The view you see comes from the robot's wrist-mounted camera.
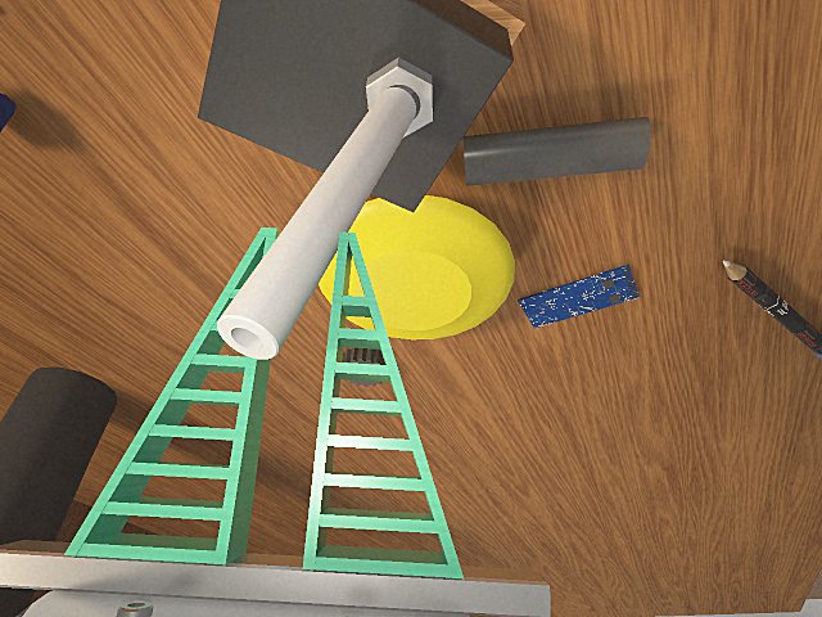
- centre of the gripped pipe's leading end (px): (397, 107)
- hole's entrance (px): (399, 105)
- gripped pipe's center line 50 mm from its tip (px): (336, 201)
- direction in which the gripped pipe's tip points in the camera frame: [0.27, -0.71, 0.65]
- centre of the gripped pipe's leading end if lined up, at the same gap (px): (399, 107)
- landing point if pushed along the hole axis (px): (397, 104)
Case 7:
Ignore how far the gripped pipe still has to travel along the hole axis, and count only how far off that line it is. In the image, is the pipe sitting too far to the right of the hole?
No
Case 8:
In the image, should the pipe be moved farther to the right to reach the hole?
Yes
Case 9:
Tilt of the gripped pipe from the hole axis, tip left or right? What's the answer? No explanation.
right
